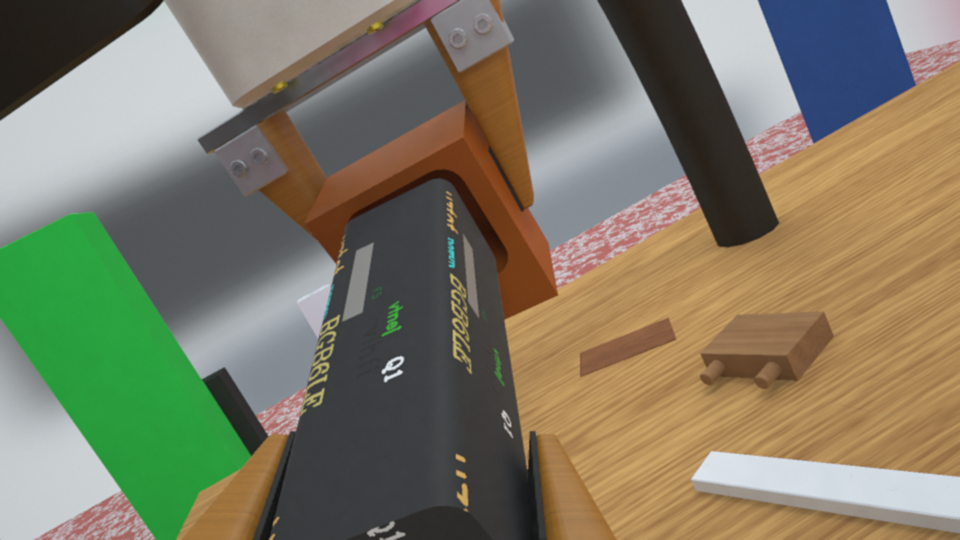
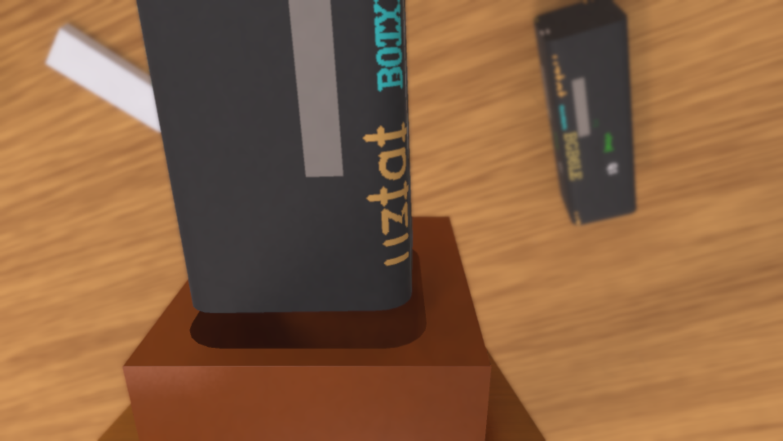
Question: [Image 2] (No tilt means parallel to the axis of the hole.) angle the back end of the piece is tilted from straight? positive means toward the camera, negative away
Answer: -3.0°
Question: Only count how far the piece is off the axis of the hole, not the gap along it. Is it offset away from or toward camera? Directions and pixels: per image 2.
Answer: Toward
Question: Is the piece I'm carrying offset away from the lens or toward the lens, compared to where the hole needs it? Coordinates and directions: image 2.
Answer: It's offset toward the lens.
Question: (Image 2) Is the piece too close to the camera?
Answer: Yes.
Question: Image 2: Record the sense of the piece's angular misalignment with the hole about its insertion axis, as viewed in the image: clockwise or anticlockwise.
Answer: clockwise
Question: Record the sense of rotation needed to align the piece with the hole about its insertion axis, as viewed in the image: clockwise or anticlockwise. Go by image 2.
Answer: anticlockwise
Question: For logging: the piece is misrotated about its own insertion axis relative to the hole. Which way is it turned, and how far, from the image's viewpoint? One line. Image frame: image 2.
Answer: clockwise 2.5 degrees
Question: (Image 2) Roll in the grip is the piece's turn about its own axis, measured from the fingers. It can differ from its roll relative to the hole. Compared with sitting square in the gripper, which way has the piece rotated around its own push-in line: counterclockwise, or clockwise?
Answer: It has rotated counterclockwise, by 26.7 degrees.
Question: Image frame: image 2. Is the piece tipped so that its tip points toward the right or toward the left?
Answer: Its tip points toward the right.
